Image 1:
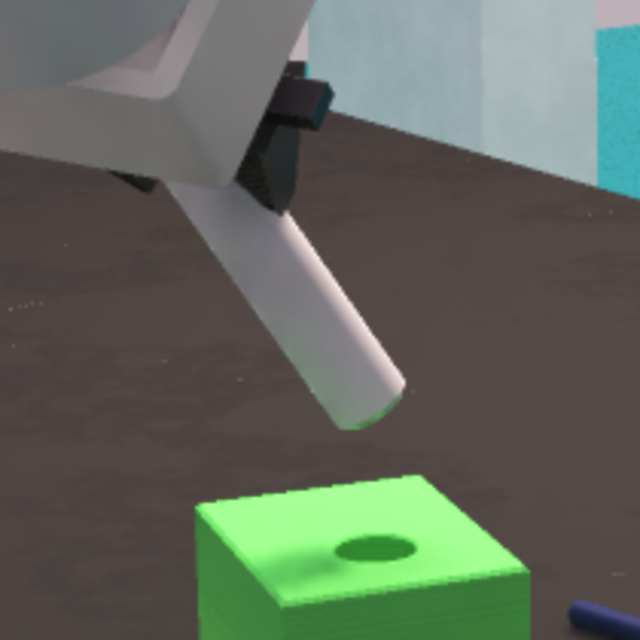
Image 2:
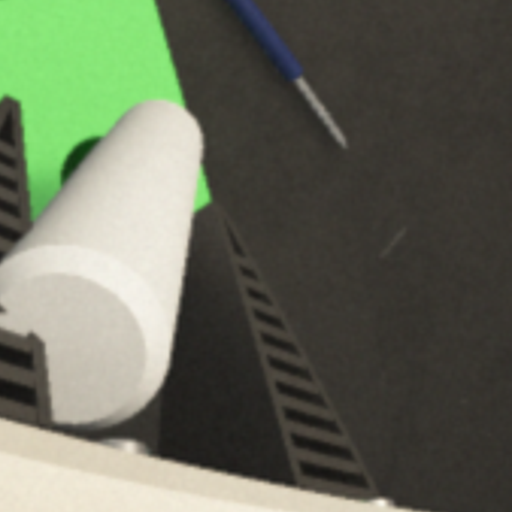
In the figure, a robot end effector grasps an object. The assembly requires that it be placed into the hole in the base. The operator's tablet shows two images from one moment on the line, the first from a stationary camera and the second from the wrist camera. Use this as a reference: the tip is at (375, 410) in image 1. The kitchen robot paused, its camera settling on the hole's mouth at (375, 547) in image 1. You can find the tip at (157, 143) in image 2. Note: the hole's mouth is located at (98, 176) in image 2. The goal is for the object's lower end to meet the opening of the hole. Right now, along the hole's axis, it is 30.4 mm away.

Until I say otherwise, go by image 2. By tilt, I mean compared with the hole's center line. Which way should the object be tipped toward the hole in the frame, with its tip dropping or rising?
dropping
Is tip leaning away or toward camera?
away
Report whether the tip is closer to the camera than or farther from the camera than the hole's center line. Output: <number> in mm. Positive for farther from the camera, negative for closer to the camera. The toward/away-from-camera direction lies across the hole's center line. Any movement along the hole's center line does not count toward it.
-3.5
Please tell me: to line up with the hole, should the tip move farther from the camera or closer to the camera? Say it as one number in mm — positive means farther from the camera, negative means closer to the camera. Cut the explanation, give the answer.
3.5
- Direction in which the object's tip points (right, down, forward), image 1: [0.52, 0.80, 0.29]
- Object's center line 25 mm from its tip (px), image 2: (145, 168)
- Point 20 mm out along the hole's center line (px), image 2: (132, 190)
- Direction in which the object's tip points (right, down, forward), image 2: [0.15, -0.27, 0.95]
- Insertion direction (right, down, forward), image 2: [-0.40, -0.20, 0.89]
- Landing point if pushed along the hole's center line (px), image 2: (100, 128)
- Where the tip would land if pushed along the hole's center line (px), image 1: (378, 530)
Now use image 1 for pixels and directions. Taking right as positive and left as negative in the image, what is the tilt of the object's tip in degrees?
32°
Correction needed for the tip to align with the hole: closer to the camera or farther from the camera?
Closer
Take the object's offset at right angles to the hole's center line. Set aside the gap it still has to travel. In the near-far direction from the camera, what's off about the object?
It's too far from the camera.
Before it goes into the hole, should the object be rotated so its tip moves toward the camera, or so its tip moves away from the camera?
It should be rotated so its tip moves toward the camera.
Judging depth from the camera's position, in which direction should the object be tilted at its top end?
Away from the camera's position
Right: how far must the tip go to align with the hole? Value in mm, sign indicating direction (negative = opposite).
-0.8
